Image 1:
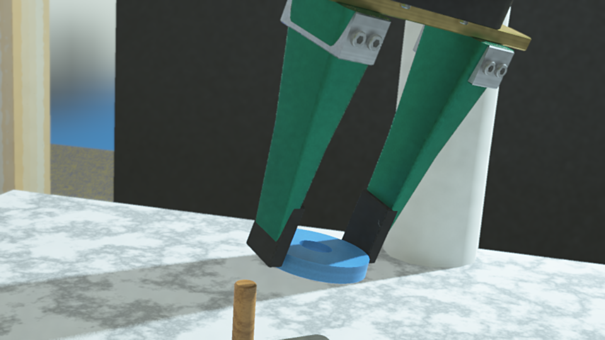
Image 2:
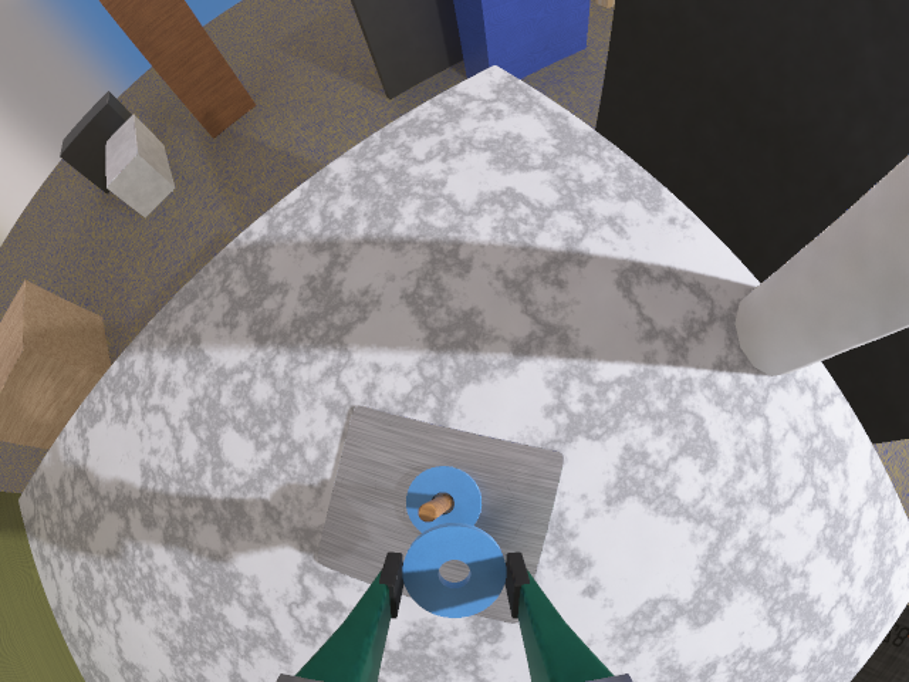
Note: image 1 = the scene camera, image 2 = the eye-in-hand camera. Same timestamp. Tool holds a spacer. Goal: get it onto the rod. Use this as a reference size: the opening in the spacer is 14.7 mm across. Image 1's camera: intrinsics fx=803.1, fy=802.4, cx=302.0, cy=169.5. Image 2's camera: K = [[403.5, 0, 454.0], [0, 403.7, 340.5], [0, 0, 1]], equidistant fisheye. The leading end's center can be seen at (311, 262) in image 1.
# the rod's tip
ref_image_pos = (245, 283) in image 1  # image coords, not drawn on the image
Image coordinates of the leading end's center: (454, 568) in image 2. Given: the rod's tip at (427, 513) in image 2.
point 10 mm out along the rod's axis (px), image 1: (246, 261)
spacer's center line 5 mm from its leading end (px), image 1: (314, 251)
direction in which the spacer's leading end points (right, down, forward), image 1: [-0.23, 0.96, 0.19]
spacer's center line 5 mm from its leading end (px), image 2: (454, 572)
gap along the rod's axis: 14.7 mm
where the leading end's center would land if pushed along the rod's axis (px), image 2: (458, 561)
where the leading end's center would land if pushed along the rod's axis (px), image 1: (309, 294)
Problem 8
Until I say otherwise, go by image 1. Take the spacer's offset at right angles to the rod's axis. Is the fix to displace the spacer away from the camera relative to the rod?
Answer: Yes
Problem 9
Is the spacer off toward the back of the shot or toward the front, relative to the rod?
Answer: Toward the front
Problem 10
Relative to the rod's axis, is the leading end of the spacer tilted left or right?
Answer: left
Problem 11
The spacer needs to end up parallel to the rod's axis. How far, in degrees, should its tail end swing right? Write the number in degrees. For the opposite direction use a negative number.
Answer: -10
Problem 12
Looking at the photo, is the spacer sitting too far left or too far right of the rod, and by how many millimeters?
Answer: Too far right, 28.5 mm
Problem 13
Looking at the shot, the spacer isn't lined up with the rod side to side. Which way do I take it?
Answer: Left
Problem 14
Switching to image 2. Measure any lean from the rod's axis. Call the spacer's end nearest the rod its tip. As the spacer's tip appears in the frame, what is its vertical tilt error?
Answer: Tip tilted up
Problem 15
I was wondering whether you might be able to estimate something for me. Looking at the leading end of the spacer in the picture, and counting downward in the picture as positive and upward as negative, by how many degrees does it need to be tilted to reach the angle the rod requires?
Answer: +5°
